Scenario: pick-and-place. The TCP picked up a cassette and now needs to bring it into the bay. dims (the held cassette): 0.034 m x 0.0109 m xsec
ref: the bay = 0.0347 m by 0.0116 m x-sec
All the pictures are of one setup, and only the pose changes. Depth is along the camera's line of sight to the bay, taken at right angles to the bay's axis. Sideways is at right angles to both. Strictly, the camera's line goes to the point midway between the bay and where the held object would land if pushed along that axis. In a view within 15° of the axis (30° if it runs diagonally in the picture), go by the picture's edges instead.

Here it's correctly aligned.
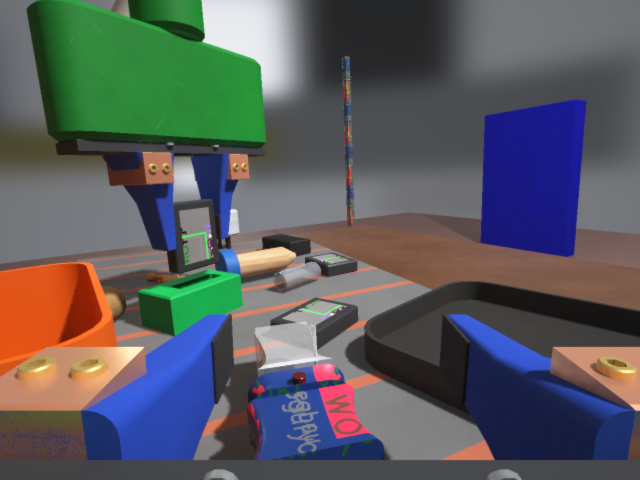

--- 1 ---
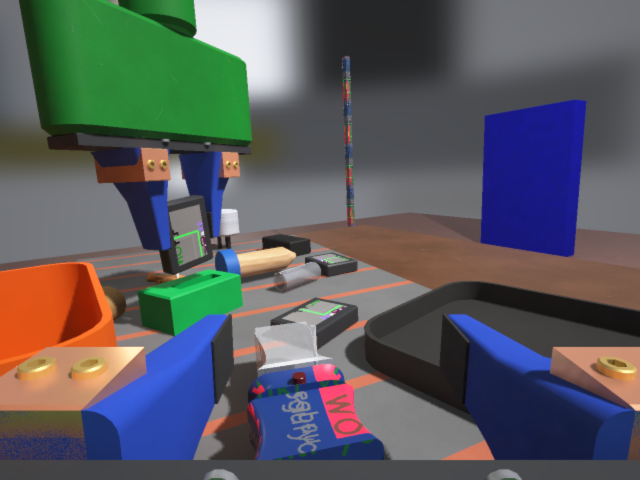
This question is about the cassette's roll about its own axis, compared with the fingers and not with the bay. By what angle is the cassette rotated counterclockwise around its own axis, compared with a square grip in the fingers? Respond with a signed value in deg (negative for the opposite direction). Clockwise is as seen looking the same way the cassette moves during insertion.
-8
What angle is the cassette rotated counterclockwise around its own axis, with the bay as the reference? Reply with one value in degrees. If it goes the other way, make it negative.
0
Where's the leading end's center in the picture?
(189, 265)
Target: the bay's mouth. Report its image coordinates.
(196, 280)
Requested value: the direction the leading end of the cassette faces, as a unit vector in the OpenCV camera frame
[0.06, 0.95, 0.30]

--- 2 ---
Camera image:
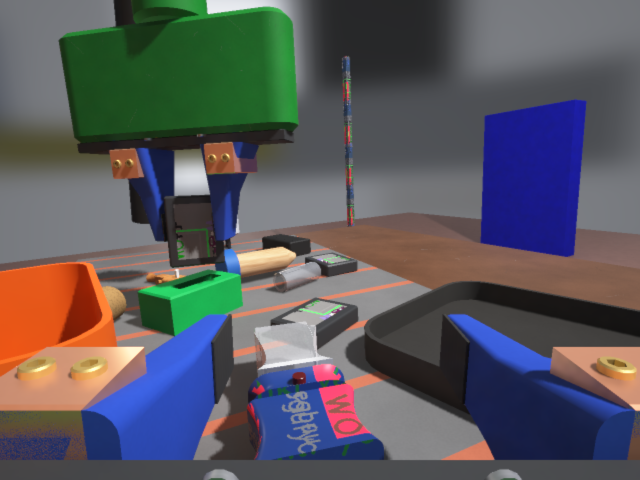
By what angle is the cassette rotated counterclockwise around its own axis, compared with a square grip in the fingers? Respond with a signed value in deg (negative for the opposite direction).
+29
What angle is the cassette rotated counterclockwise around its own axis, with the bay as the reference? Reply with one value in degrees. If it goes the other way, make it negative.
-38
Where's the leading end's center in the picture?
(198, 264)
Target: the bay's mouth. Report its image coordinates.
(196, 280)
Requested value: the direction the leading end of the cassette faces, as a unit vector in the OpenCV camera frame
[0.03, 0.99, 0.16]

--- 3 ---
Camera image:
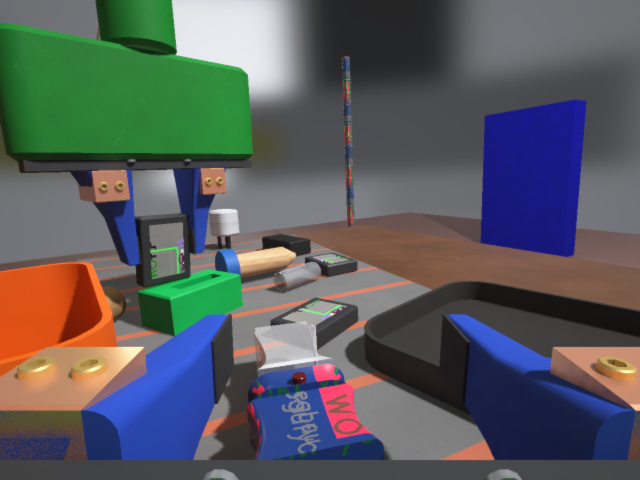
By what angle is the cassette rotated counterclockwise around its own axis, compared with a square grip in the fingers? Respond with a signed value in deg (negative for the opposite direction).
+8
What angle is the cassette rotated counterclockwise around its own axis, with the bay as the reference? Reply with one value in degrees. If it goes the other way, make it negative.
-5
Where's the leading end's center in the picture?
(164, 281)
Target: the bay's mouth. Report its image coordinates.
(196, 280)
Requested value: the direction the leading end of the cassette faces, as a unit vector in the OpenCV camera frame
[-0.03, 0.98, 0.18]

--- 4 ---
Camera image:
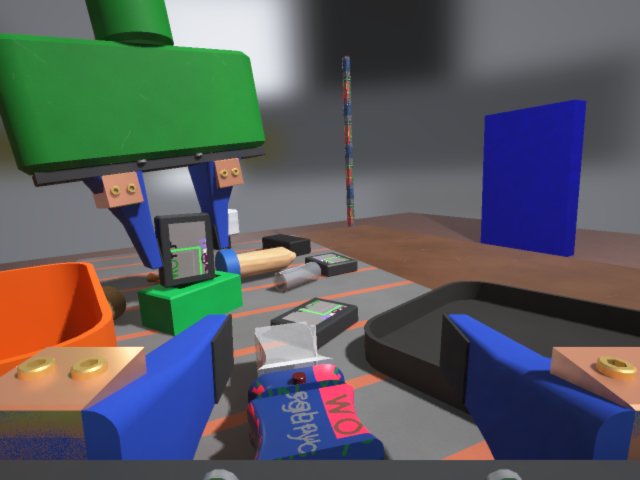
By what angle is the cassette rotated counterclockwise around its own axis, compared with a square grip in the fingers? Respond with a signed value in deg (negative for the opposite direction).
0
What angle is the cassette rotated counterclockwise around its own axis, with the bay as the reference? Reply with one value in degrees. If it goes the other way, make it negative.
-16
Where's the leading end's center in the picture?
(188, 282)
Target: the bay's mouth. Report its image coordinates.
(196, 280)
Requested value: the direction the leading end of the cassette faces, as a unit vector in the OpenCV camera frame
[0.02, 0.99, 0.15]

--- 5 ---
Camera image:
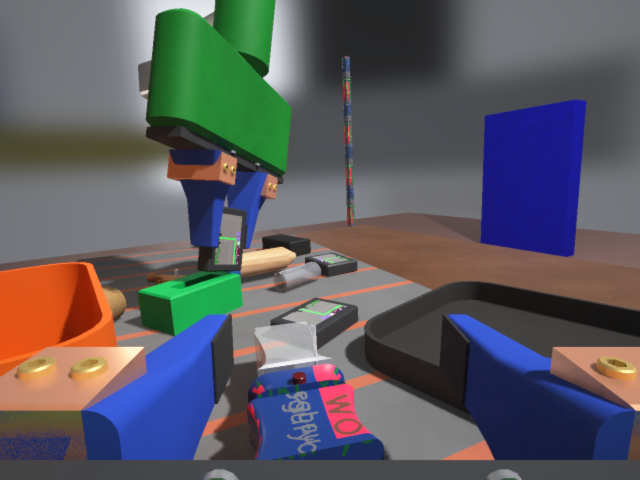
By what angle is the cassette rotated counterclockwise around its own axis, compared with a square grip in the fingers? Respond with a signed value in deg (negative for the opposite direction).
-11
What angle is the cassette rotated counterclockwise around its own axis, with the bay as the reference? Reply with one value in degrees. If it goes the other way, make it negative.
+4
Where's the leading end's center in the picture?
(220, 270)
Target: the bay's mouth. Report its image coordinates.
(196, 280)
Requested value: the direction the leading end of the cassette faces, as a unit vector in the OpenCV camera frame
[-0.09, 1.00, -0.01]

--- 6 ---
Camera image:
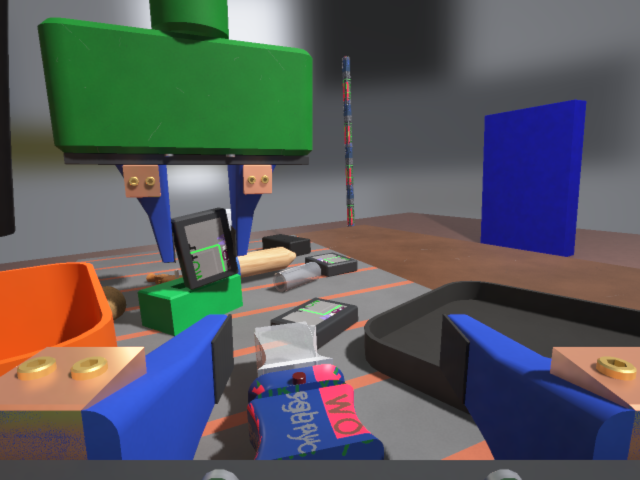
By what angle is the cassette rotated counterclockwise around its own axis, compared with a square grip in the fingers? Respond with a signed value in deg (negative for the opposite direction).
+17
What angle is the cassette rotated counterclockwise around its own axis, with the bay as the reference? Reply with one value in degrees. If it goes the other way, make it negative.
-18
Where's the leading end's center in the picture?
(212, 280)
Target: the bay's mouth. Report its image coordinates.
(196, 280)
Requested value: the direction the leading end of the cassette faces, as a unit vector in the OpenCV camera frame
[0.14, 0.96, 0.26]
